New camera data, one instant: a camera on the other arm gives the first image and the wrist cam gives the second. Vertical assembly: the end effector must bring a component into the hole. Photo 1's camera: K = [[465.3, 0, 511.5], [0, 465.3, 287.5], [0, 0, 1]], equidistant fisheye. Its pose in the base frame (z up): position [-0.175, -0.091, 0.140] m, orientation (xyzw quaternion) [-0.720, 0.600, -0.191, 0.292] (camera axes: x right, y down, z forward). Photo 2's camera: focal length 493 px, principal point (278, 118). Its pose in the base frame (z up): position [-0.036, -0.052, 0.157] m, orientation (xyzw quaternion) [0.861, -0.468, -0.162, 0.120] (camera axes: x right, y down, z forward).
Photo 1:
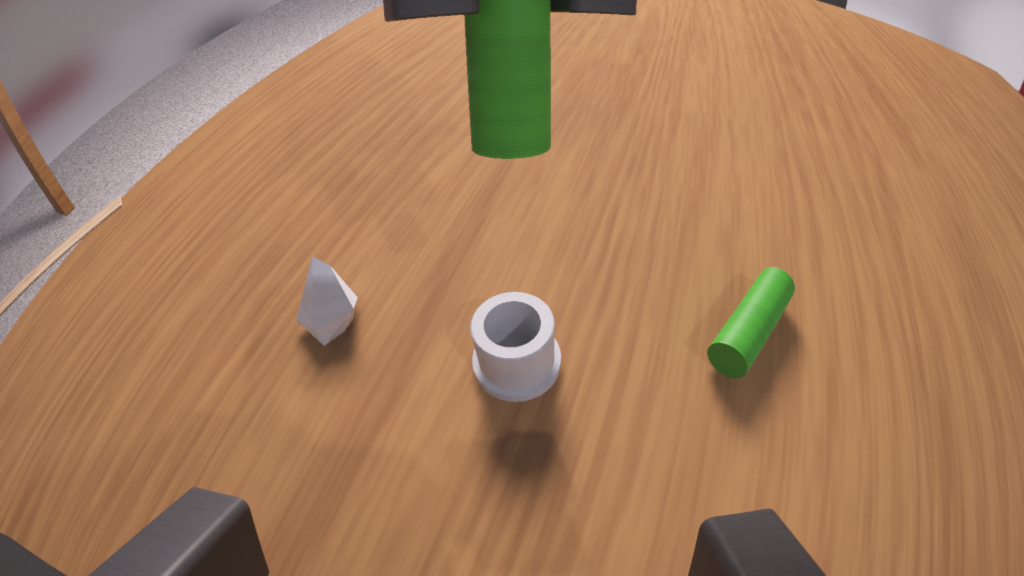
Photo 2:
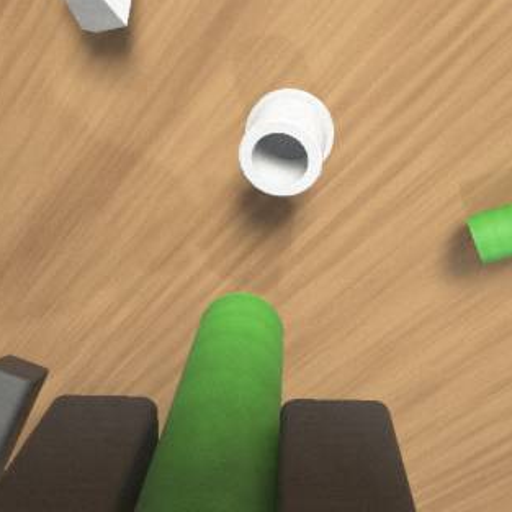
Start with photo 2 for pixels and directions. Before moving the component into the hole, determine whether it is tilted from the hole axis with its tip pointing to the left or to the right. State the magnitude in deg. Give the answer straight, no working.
Left, 3 degrees
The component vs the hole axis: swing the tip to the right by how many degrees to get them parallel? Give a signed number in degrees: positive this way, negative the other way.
3
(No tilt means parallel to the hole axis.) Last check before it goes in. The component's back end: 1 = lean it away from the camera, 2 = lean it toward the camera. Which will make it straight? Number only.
1
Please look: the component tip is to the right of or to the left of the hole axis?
Right
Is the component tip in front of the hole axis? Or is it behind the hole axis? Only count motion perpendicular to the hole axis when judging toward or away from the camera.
Behind
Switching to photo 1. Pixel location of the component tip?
(511, 146)
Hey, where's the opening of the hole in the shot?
(512, 323)
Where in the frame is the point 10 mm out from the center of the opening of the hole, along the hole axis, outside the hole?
(509, 301)
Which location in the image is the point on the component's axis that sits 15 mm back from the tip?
(508, 68)
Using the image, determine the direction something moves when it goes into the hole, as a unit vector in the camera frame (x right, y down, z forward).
[0.08, 0.65, 0.76]
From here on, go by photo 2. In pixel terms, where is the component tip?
(241, 333)
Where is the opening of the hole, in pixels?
(279, 159)
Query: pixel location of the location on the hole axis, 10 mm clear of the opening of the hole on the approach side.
(273, 175)
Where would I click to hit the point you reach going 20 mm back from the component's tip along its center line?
(225, 416)
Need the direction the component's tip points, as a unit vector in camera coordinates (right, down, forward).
[0.03, -0.13, 0.99]
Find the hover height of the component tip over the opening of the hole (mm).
60.0 mm
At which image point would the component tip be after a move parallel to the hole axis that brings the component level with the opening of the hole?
(290, 174)
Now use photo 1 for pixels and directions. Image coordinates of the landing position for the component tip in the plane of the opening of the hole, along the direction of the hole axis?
(527, 331)
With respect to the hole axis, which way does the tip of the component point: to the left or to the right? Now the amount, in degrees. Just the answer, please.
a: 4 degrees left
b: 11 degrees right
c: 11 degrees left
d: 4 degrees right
a
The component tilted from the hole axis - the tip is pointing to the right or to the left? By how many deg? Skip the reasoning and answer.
Left, 4 degrees
